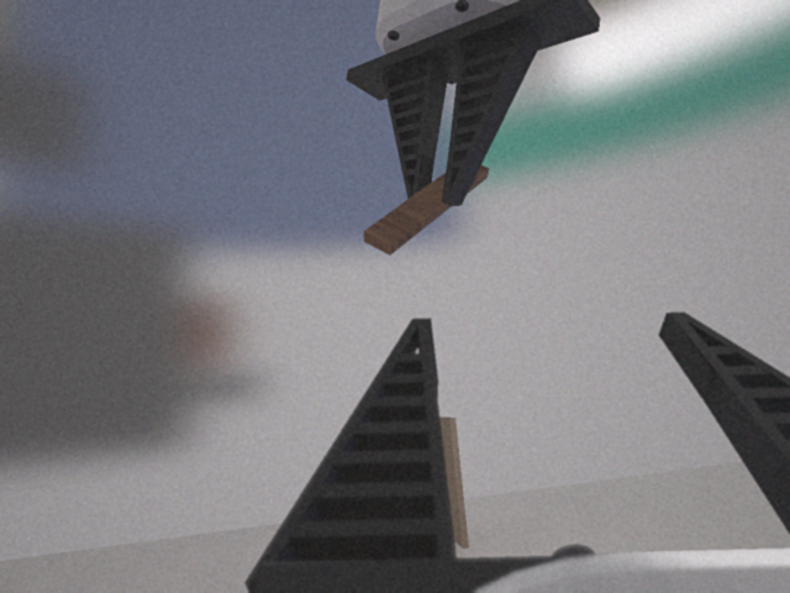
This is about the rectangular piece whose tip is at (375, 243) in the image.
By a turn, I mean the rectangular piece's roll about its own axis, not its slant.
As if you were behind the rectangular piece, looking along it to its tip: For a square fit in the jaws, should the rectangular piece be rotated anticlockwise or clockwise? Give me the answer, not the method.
Clockwise
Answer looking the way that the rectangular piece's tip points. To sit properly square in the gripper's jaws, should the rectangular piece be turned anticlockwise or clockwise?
Clockwise
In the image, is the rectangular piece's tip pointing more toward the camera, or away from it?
Toward
